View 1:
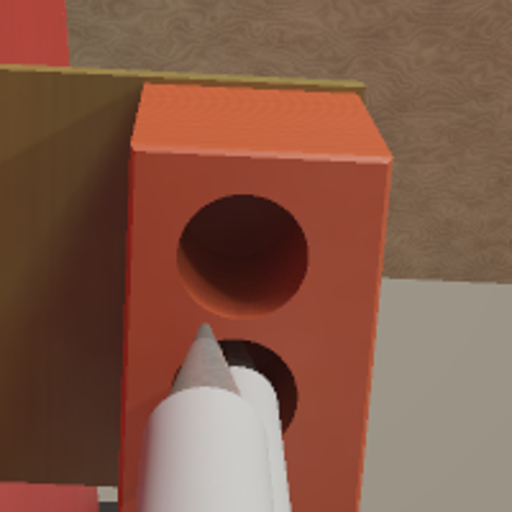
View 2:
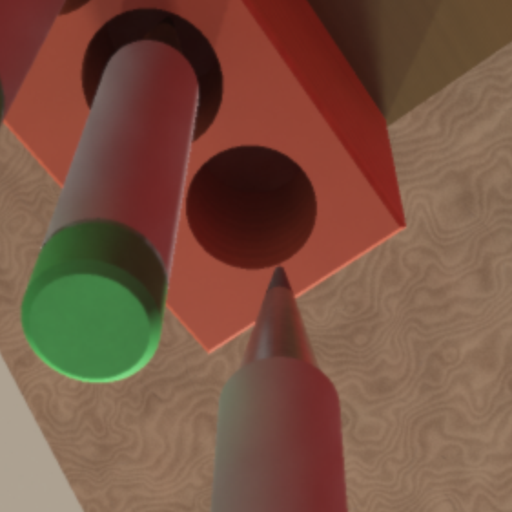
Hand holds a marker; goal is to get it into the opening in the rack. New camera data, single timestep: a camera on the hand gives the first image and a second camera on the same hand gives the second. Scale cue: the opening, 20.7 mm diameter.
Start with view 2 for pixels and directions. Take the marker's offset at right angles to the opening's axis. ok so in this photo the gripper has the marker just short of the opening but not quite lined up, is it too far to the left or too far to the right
too far to the right
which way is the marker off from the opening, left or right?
right
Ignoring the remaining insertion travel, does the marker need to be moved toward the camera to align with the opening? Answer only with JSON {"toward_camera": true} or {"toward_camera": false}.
{"toward_camera": false}
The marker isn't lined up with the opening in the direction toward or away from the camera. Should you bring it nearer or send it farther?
Farther
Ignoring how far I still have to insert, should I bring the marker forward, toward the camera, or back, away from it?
I should bring it back.
